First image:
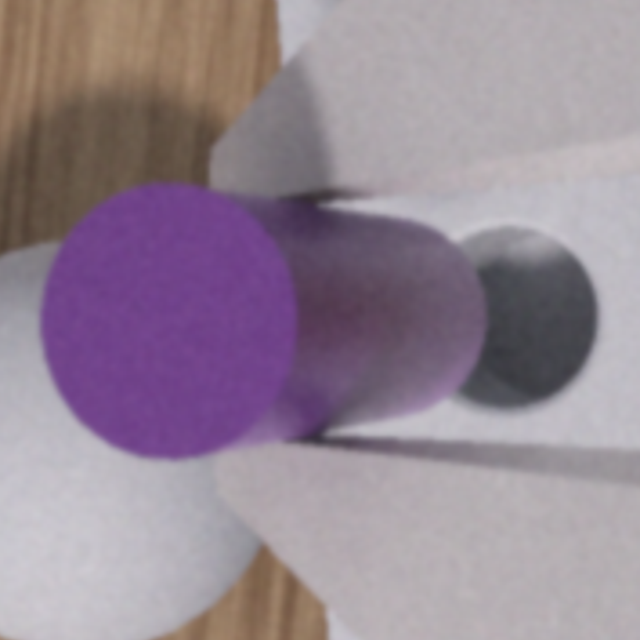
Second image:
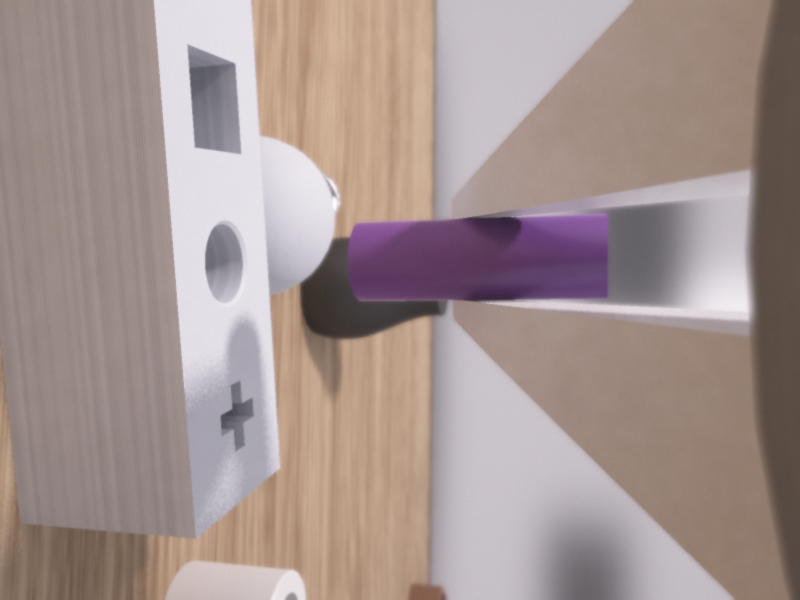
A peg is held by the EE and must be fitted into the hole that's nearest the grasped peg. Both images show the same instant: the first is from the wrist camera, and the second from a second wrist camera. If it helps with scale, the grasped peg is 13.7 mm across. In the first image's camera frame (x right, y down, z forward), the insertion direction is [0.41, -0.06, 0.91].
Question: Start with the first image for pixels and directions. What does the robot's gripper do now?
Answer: Shift the peg 3 mm to the right. Then slide it straight in.

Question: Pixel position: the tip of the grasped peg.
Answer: (386, 317)

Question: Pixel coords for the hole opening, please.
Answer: (504, 317)

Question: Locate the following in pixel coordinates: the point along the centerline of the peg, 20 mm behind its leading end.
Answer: (296, 319)

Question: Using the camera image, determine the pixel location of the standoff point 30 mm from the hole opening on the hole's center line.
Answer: (406, 320)

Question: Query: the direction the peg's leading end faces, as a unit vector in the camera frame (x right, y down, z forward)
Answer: [0.41, -0.06, 0.91]

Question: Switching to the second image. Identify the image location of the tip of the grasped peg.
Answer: (360, 261)

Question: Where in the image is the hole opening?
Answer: (227, 263)

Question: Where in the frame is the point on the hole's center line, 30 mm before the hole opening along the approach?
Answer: (388, 260)

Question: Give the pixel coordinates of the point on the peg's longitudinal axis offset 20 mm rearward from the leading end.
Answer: (474, 259)

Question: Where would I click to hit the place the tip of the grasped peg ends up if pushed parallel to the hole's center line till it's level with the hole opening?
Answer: (235, 264)

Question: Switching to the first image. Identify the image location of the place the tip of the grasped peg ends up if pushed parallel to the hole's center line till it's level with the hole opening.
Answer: (467, 315)
